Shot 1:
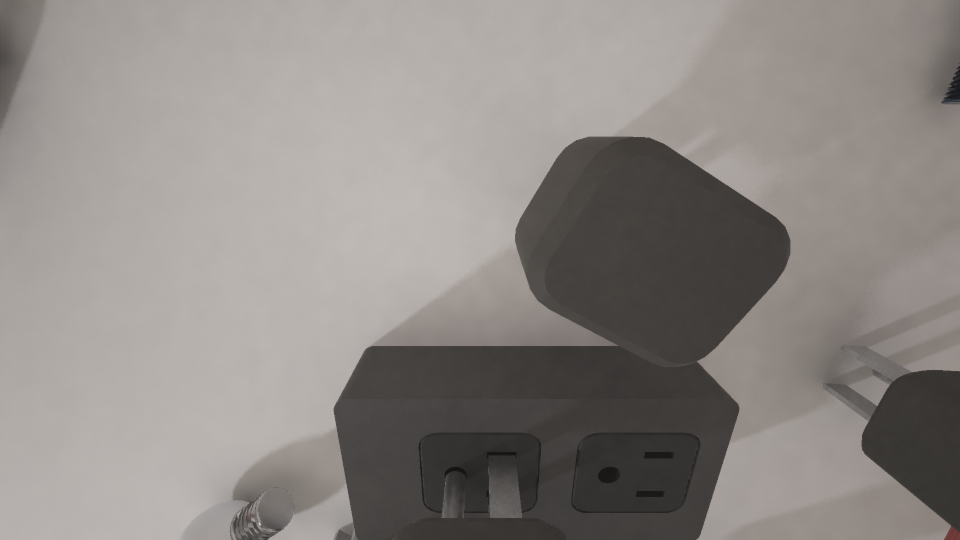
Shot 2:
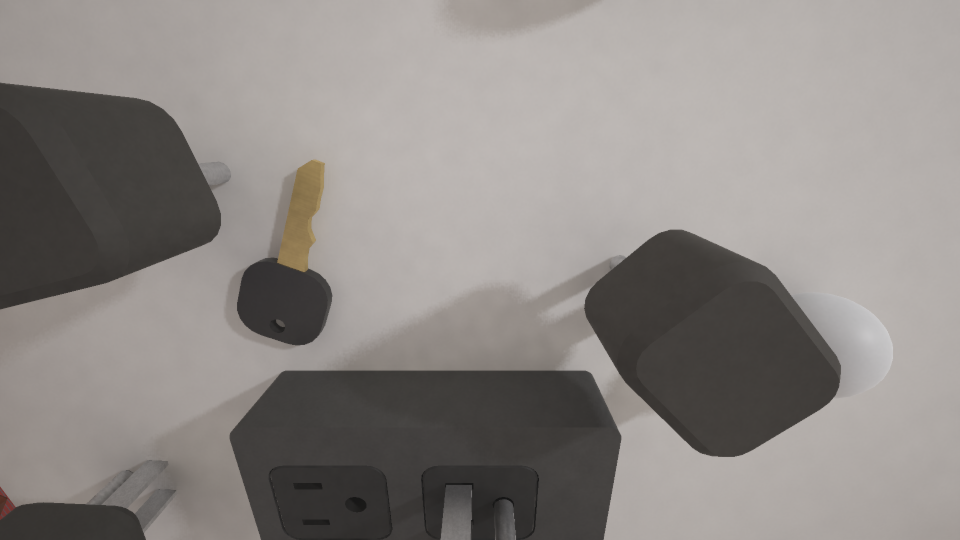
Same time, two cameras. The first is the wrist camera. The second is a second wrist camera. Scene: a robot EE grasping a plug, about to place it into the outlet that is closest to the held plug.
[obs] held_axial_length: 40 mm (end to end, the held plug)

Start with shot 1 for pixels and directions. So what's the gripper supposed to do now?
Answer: It's lined up and straight, so push it straight in.
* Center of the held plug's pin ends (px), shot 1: (479, 476)
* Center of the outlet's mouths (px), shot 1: (479, 475)
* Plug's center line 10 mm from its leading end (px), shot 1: (479, 517)
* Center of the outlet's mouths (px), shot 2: (480, 504)
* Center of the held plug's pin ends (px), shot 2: (479, 504)
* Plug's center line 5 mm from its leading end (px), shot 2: (479, 524)
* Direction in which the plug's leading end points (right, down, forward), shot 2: [0.00, -0.35, 0.94]
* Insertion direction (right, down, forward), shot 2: [0.00, -0.35, 0.94]
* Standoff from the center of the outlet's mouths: 0.2 mm
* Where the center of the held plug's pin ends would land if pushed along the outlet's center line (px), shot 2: (479, 503)
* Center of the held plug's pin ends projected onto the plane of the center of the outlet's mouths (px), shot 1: (479, 476)
